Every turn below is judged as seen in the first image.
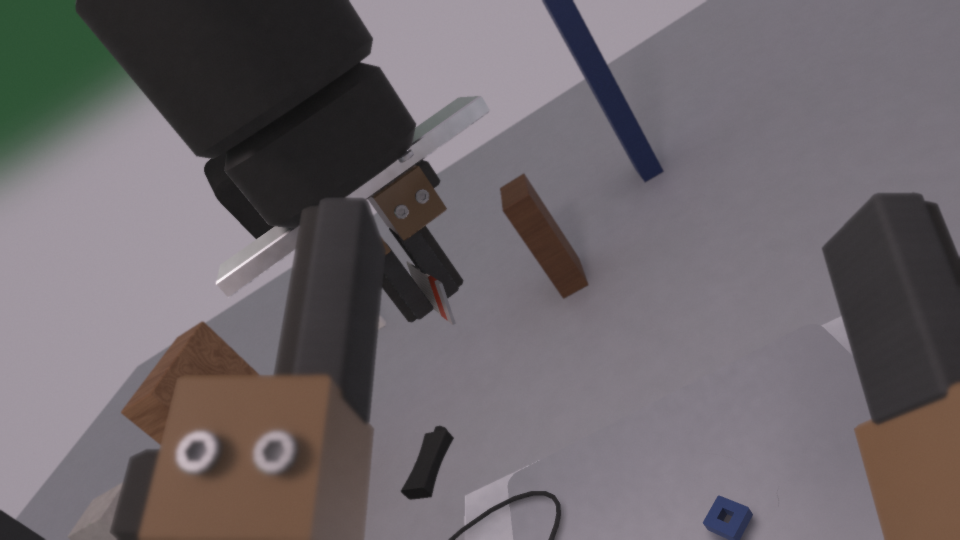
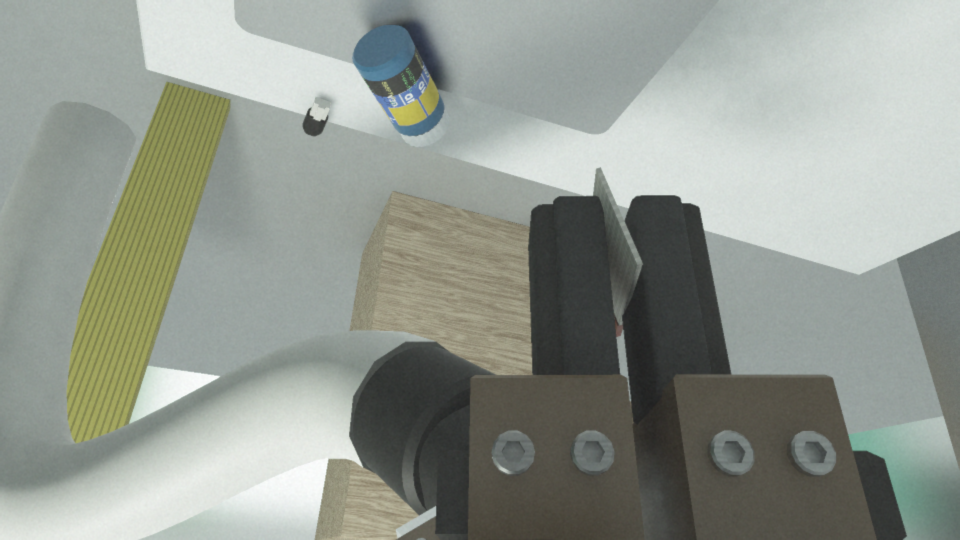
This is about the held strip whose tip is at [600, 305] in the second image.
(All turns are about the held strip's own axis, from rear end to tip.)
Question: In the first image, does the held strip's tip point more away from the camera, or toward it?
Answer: Toward
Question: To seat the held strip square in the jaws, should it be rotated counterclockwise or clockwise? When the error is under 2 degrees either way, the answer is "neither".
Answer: Counterclockwise
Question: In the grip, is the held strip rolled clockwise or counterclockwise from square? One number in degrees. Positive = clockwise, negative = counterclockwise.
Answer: 15
